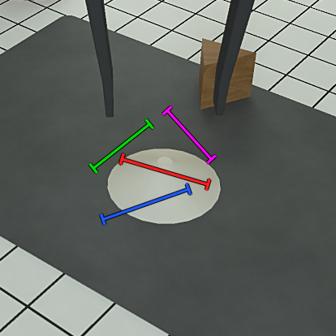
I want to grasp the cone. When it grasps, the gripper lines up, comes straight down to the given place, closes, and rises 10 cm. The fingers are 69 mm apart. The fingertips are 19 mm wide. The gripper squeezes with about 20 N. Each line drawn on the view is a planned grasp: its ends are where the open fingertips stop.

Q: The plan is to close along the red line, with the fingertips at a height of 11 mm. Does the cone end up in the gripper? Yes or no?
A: No
